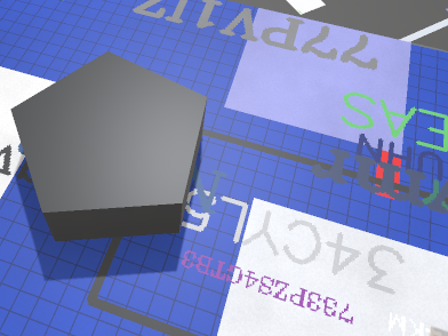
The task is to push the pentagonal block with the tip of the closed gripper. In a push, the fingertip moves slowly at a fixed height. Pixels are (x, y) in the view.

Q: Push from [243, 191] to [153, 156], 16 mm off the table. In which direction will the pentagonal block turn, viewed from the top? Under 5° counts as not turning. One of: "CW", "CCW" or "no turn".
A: no turn
